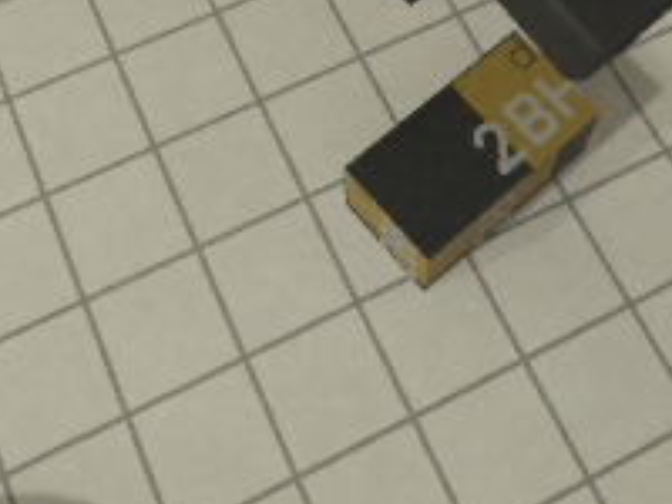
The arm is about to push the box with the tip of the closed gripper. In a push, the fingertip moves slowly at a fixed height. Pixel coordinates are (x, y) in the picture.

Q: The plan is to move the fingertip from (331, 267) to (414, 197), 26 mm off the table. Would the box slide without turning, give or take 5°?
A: Yes.
